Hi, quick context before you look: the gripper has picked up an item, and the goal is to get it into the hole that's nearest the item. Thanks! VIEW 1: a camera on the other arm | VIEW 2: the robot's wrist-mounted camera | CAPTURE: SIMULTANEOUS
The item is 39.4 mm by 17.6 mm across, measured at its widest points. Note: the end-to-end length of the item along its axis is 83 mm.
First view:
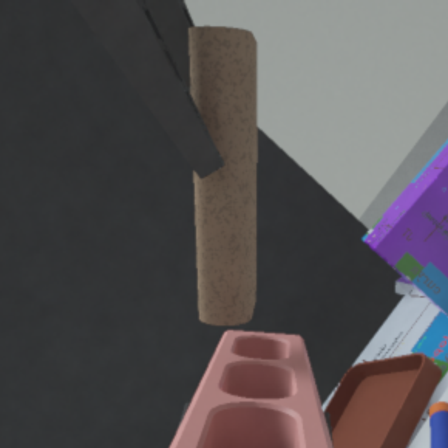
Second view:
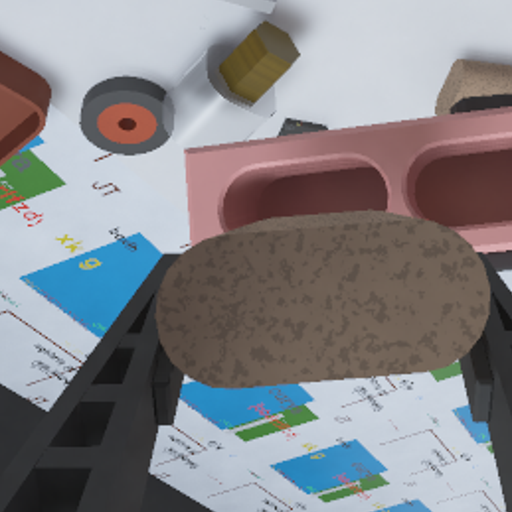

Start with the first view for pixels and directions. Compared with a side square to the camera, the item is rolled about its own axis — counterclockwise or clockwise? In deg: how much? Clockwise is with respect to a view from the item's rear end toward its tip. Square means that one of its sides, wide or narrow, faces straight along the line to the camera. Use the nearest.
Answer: Clockwise, 7°
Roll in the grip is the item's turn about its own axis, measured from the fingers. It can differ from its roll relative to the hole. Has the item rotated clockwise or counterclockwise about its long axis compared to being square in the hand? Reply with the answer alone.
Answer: Counterclockwise
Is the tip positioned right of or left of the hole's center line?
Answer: Left
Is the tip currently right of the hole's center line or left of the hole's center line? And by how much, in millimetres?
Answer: Left, 13 mm
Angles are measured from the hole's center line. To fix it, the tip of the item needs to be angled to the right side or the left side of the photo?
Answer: It needs to be angled to the left side.
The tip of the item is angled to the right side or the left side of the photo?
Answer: It is angled to the right side.
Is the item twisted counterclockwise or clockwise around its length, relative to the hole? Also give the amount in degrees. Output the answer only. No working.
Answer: Clockwise, 2°
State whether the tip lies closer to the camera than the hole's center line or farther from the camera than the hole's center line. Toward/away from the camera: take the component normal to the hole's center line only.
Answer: Closer
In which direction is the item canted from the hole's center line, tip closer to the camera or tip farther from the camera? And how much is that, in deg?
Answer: Farther, 10°
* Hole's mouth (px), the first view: (261, 346)
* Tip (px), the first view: (229, 307)
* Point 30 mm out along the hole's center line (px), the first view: (267, 264)
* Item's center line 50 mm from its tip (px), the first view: (226, 156)
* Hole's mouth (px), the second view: (303, 202)
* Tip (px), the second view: (323, 253)
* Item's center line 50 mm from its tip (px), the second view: (323, 275)
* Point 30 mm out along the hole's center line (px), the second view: (274, 198)
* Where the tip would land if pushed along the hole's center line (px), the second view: (334, 251)
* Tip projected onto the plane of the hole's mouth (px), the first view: (226, 347)
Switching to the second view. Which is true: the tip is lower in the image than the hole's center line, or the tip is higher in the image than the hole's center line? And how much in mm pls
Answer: Lower, 12 mm
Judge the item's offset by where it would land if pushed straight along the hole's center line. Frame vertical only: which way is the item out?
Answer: Toward the bottom
